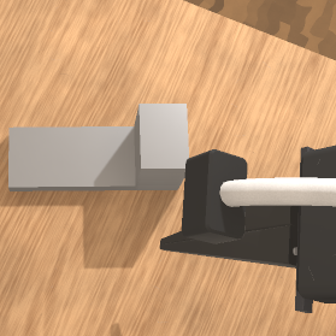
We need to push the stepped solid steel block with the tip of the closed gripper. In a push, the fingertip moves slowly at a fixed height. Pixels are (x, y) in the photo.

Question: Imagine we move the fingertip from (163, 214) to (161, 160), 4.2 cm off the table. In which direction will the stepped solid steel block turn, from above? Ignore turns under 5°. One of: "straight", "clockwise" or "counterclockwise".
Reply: counterclockwise
